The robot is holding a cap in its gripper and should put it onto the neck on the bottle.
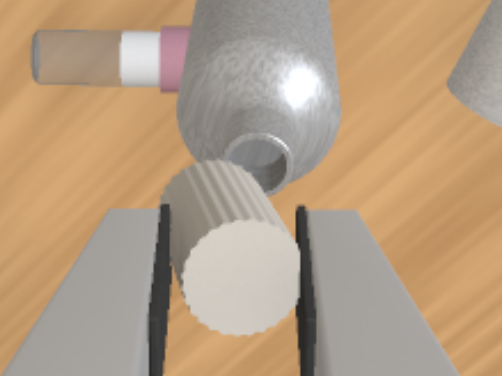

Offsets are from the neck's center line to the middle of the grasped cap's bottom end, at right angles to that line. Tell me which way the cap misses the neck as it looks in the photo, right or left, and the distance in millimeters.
Left, 6.6 millimeters
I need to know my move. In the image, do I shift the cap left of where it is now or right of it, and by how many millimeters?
Right of it, 6.6 mm
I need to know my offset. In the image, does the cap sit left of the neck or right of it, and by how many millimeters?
Left of it, 6.6 mm
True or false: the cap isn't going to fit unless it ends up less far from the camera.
True
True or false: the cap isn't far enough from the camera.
False
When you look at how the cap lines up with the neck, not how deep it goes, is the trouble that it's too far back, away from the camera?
Yes
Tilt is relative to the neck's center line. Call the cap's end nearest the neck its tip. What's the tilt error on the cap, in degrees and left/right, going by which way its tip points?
11.4° left
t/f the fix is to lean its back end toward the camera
false
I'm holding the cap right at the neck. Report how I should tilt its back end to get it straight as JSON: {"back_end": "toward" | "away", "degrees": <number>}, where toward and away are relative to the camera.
{"back_end": "away", "degrees": 9.2}
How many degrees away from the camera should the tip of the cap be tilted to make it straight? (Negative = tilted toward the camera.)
-9.2°
